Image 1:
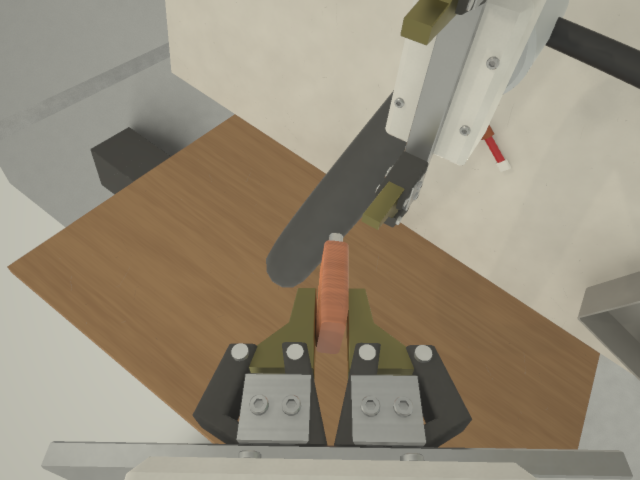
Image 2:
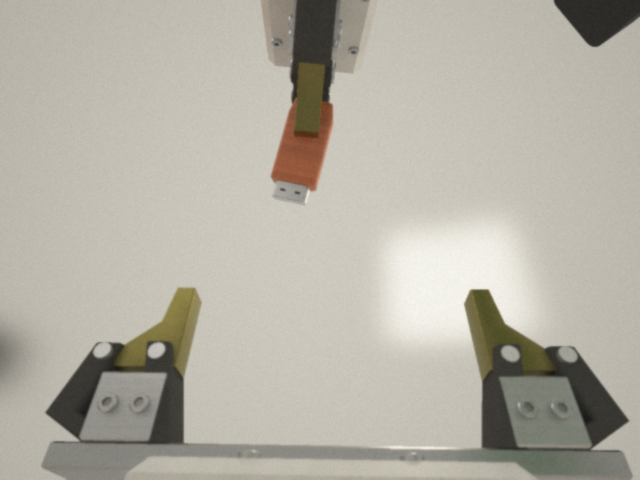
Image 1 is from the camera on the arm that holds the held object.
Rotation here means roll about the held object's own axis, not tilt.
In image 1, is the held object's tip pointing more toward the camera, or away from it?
Away

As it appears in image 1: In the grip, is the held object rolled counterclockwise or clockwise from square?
Clockwise

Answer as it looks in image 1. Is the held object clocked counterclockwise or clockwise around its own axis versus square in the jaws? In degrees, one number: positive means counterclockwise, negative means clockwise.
-8

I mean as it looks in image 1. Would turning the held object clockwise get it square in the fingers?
No

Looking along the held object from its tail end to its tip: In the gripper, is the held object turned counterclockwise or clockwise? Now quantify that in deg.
Clockwise, 8 degrees
